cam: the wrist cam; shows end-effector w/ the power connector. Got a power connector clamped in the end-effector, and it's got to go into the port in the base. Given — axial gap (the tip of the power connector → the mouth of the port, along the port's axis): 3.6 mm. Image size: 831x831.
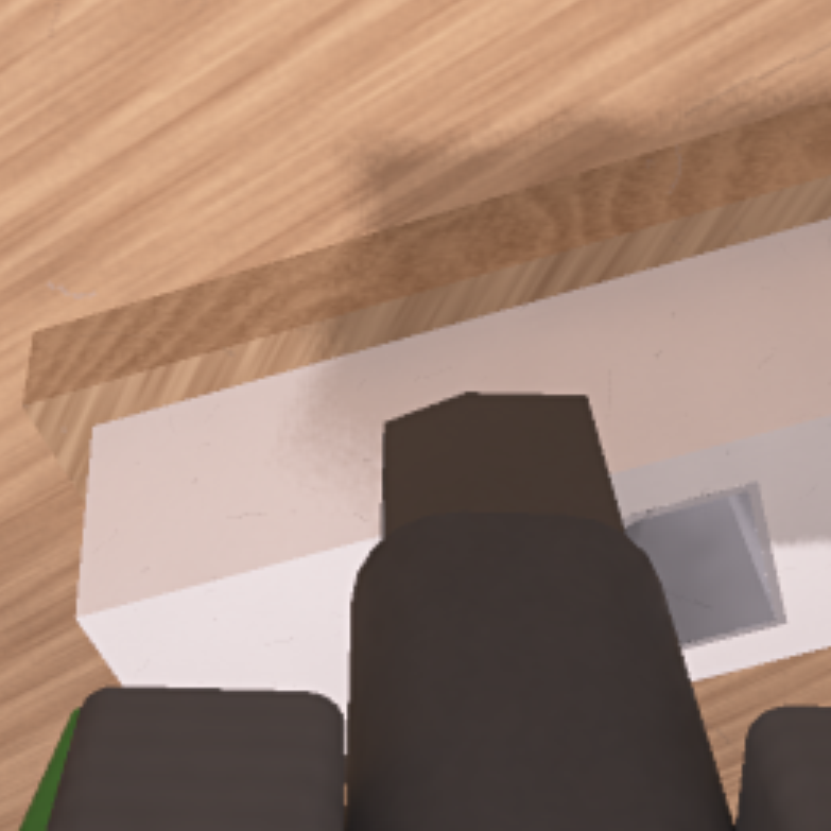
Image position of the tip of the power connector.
(480, 496)
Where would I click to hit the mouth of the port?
(673, 581)
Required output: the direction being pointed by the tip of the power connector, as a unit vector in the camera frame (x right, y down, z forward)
[0.03, -0.29, 0.96]
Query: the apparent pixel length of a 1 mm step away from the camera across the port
8.0
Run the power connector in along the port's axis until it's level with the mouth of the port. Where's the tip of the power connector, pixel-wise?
(471, 452)
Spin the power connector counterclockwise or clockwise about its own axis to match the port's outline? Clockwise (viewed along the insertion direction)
counterclockwise
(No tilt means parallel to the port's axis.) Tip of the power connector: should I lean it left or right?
Left.
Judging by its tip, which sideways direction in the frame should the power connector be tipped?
Left
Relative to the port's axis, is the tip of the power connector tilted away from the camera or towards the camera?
away
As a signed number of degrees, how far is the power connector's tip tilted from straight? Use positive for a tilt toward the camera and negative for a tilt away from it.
-17.6°
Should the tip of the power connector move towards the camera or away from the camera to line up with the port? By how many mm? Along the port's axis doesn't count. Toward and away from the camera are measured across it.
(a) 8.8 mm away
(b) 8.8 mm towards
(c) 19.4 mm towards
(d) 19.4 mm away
d
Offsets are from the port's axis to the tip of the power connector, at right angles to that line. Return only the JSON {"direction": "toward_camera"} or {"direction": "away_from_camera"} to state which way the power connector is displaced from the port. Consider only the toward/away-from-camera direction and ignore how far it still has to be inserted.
{"direction": "toward_camera"}
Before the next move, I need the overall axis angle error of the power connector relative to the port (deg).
17.7°
